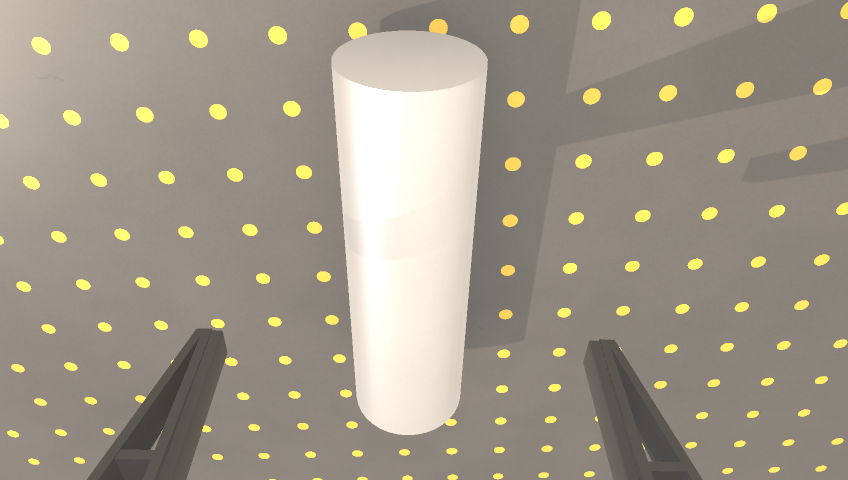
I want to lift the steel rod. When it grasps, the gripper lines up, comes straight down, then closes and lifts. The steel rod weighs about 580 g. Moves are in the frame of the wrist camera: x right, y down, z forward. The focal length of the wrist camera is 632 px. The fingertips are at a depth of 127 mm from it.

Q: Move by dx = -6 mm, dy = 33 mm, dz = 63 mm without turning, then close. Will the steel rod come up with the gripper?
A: No

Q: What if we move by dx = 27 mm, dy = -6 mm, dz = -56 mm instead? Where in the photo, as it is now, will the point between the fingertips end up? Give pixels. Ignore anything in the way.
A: (635, 373)
